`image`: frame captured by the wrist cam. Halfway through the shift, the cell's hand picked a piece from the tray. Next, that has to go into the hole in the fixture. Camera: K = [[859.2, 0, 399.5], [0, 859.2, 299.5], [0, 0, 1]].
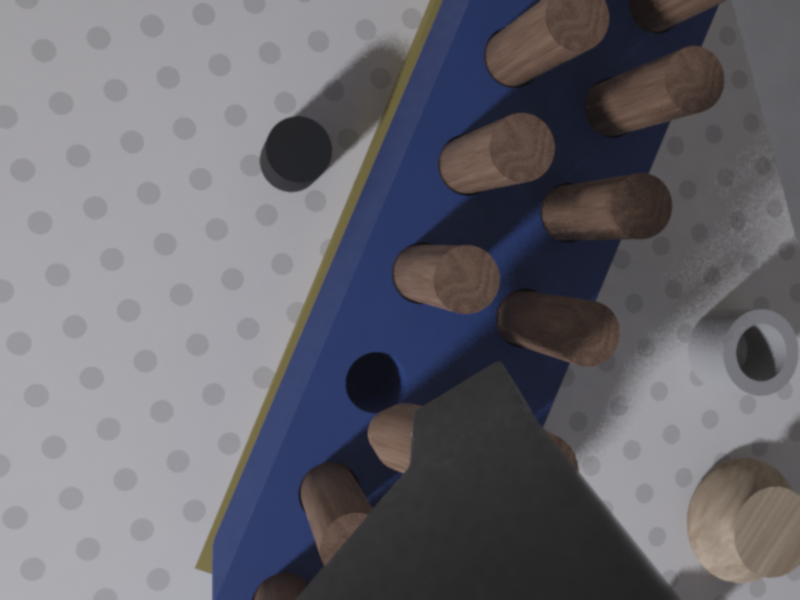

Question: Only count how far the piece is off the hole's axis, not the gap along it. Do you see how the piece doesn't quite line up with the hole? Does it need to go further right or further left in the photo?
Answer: It needs to go further right.

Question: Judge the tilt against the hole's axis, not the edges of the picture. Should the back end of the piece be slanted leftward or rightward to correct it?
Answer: It should be slanted leftward.

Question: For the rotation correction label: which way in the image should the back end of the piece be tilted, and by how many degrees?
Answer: Left, 12°

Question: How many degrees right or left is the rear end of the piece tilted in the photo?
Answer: 12° right.

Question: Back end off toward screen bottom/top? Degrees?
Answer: Toward screen top, 4°

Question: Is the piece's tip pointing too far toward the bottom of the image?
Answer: Yes

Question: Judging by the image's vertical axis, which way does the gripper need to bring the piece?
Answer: Up

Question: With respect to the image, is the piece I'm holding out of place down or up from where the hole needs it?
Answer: down

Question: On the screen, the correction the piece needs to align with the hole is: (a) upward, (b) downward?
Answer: (a) upward
